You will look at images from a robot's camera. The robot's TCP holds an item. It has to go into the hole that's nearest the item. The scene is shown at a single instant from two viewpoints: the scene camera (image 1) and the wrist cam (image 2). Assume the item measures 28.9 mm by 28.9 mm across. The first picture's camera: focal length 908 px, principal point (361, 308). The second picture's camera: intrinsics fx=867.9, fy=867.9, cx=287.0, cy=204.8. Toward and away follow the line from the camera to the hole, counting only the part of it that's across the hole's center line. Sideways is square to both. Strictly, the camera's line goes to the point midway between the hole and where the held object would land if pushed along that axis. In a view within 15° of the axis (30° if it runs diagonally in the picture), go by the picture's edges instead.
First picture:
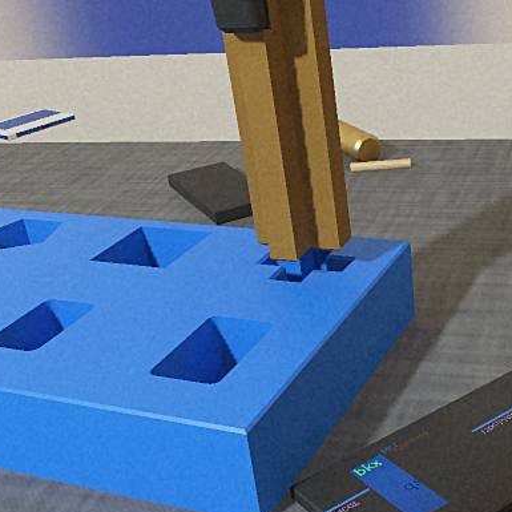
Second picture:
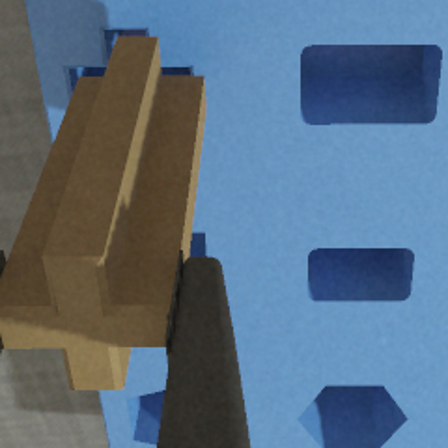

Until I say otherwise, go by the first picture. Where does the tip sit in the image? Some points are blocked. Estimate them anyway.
(304, 243)
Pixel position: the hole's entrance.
(305, 260)
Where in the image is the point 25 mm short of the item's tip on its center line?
(294, 168)
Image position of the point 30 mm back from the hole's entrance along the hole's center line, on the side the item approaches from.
(294, 173)
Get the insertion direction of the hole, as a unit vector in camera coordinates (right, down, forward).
[0.09, 0.89, 0.46]
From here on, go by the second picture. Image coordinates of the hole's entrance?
(130, 87)
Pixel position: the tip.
(144, 91)
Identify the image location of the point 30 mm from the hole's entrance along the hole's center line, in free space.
(110, 150)
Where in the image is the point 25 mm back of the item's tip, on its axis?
(130, 146)
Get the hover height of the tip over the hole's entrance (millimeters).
8.4 mm
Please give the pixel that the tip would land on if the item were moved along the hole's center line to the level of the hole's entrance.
(149, 75)
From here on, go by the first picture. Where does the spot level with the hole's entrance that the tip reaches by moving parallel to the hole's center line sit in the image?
(307, 267)
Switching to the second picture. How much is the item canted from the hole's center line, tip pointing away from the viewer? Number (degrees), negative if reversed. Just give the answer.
0
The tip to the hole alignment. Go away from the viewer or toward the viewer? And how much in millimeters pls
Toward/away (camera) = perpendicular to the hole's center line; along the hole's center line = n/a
Away, 4.7 mm
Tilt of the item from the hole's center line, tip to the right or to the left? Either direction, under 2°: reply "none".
none
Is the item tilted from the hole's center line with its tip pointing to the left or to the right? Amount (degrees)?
Left, 1°
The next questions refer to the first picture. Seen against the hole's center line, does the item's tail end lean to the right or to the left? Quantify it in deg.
Left, 1°
